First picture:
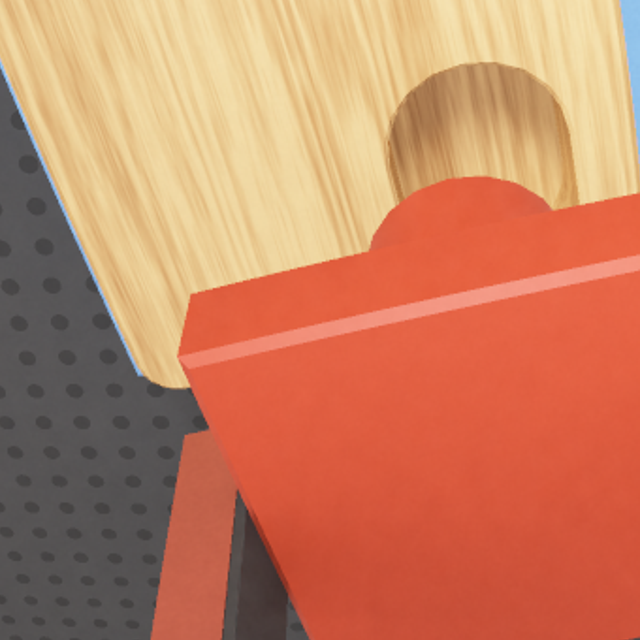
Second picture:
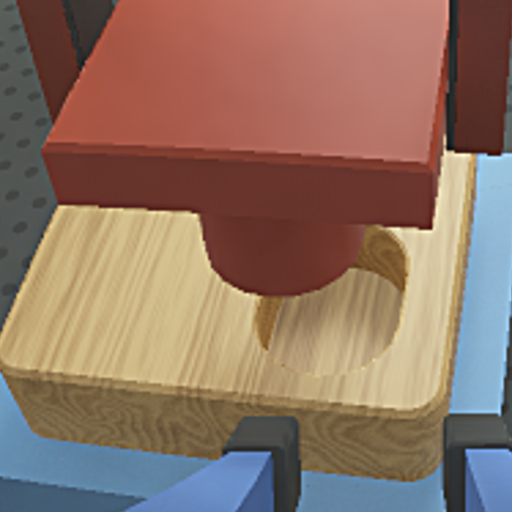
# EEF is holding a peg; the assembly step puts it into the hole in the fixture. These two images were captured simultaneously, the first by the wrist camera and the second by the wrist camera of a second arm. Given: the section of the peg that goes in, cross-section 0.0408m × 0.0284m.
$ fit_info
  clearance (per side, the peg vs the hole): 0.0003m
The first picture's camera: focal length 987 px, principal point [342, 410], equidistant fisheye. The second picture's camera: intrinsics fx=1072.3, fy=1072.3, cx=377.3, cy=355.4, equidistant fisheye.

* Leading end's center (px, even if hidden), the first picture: [477, 301]
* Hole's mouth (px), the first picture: [487, 186]
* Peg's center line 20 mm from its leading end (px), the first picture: [495, 388]
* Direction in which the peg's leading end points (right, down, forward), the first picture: [0.00, -0.63, 0.77]
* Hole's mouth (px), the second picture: [332, 290]
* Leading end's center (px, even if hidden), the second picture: [290, 217]
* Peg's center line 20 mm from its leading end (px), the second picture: [281, 135]
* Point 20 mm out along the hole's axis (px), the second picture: [325, 222]
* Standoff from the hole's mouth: 2.53 cm
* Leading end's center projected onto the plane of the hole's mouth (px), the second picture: [302, 304]
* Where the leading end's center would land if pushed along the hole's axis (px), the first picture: [460, 215]
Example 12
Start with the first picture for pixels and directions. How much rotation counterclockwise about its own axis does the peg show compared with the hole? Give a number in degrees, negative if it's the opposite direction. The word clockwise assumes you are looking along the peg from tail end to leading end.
0.8
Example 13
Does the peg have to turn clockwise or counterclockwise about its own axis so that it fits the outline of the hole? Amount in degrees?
0.8° clockwise
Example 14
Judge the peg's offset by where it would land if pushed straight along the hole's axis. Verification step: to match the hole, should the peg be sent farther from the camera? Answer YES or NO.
NO
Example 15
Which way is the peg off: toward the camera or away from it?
Away from the camera, 4.1 mm.
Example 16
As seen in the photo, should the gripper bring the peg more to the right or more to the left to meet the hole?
It should bring it more to the right.
